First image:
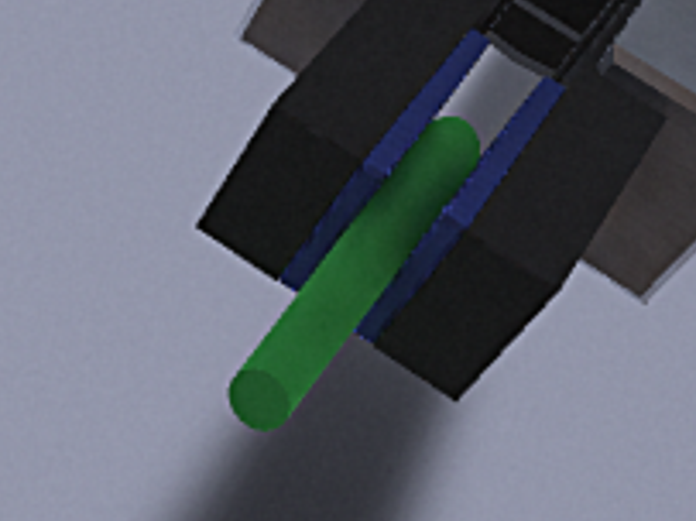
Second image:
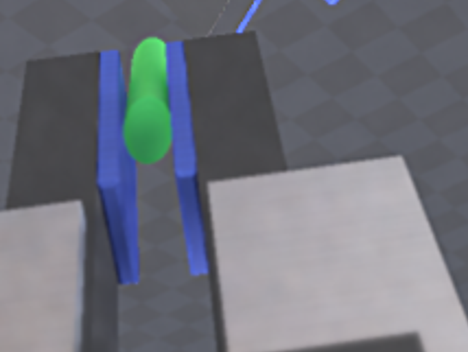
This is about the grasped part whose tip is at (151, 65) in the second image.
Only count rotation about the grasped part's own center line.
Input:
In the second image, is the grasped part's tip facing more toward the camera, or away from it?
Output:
away
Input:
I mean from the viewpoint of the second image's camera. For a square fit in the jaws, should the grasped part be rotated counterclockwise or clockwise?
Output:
counterclockwise
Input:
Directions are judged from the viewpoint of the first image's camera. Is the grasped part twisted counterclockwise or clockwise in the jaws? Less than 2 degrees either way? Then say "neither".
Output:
counterclockwise
